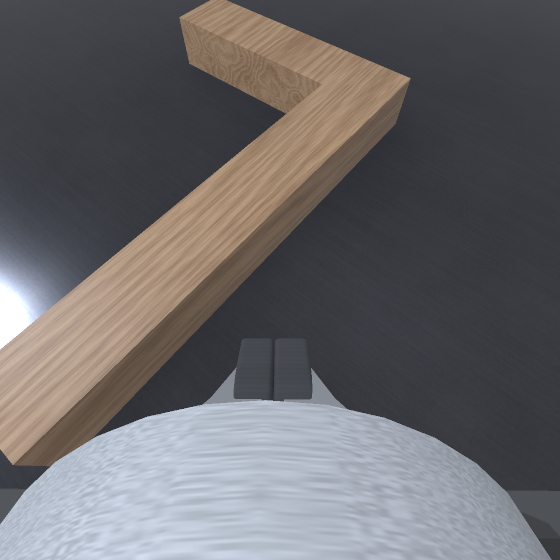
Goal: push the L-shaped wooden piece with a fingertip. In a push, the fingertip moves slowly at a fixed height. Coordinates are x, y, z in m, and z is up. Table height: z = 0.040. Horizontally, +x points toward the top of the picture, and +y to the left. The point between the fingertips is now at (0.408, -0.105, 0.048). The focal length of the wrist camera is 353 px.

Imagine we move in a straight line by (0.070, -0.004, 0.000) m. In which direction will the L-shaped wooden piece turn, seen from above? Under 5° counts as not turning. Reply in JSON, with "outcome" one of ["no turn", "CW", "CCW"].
{"outcome": "no turn"}

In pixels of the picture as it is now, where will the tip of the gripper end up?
(288, 164)
